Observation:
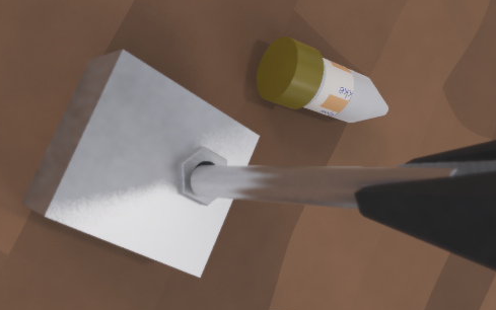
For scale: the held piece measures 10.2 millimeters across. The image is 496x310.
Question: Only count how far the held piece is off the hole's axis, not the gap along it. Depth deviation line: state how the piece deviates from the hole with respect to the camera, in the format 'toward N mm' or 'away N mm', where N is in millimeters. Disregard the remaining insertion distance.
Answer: toward 1 mm
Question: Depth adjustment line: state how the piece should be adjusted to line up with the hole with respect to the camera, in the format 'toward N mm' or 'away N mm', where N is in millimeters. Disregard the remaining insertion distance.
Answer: away 1 mm
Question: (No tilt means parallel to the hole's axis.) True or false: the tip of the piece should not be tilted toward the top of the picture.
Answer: False
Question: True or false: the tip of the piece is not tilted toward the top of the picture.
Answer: True
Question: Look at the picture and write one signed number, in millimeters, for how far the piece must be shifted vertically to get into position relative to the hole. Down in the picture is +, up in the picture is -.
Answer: -2 mm
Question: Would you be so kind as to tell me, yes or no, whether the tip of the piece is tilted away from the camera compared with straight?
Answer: No
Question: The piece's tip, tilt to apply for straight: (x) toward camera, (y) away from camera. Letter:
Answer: y
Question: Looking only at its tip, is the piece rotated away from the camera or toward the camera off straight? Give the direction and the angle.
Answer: Toward the camera, 7.0°
